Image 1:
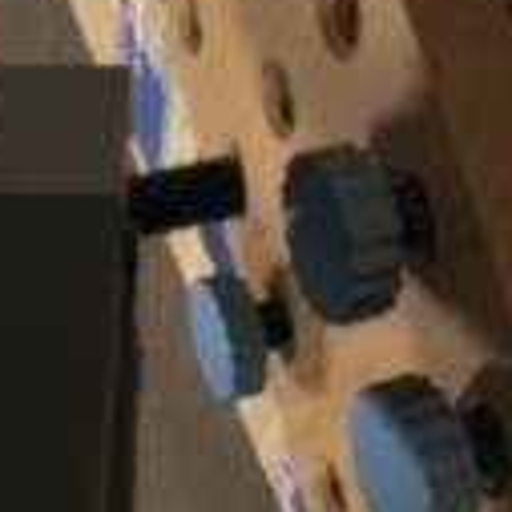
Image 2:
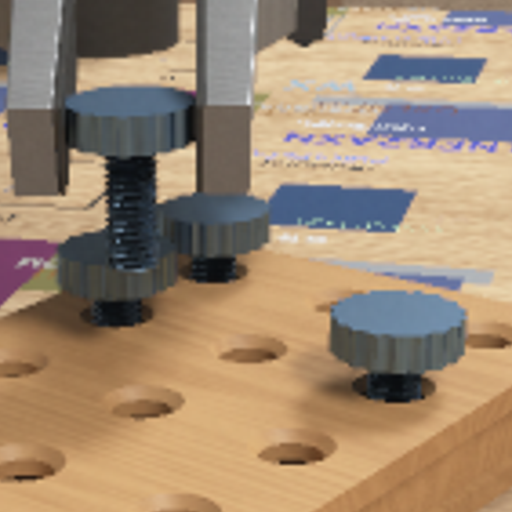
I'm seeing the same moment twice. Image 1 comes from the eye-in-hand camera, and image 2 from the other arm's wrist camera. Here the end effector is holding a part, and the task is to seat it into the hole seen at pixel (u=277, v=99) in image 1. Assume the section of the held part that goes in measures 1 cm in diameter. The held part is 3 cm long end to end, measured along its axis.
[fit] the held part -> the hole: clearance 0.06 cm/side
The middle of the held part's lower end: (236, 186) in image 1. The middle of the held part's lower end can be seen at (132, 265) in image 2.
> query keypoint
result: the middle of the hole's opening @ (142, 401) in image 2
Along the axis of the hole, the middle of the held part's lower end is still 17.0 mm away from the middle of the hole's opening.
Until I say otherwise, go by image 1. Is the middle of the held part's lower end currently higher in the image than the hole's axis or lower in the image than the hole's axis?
Lower
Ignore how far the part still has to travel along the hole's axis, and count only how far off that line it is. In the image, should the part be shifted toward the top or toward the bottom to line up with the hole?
Toward the top
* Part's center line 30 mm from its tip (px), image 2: (129, 102)
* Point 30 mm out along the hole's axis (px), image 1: (105, 131)
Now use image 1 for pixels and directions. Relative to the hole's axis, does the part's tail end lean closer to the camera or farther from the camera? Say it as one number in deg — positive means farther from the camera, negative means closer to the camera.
0
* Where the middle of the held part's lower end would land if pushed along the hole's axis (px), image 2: (134, 351)
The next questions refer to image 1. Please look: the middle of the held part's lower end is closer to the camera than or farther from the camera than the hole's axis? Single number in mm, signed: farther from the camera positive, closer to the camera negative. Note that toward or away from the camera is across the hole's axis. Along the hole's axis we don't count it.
-21
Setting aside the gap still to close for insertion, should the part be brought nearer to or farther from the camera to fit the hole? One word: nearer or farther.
farther
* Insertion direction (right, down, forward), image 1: [0.94, -0.20, 0.29]
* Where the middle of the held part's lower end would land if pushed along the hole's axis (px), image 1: (341, 165)
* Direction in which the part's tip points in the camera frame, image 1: [0.94, -0.20, 0.29]
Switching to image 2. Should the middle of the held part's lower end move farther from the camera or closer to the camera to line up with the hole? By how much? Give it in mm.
Closer, 25 mm
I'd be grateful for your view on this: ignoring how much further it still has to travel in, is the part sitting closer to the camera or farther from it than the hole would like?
farther
